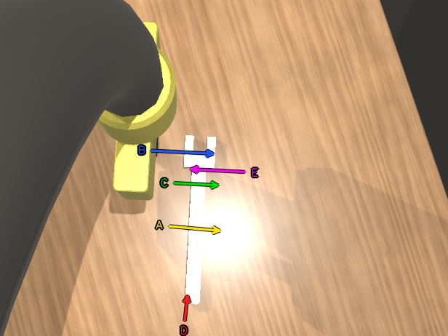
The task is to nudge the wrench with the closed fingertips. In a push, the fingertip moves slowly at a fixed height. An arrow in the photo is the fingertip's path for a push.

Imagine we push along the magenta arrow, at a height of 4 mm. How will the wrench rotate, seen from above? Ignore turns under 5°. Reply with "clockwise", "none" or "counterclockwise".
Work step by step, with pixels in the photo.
The push goes from (244, 171) to (191, 169).
In the photo, it goes mostly left.
The center of mass is at (196, 211).
The push's line passes above the center of mass.
Pushing left, above the center of mass, turns it counterclockwise.
Answer: counterclockwise
